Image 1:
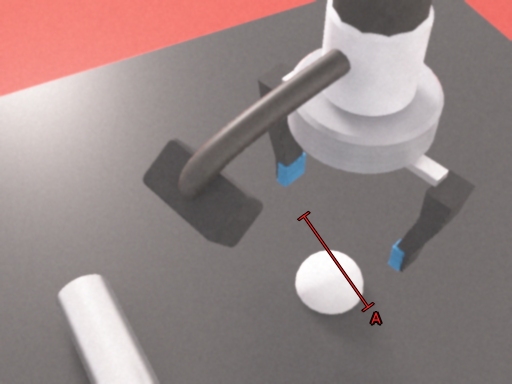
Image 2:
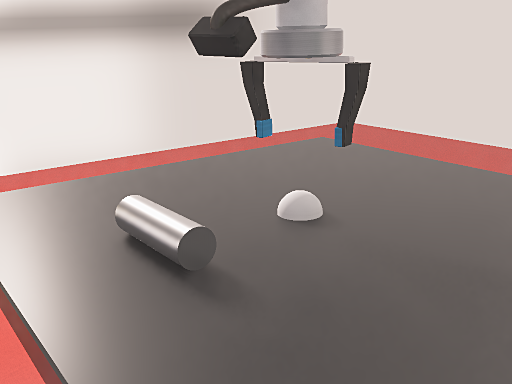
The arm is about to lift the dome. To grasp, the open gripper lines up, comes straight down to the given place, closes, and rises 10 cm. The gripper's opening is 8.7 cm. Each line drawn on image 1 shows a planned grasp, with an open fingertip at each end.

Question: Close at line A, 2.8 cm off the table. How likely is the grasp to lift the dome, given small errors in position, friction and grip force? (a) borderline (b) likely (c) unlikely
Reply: c
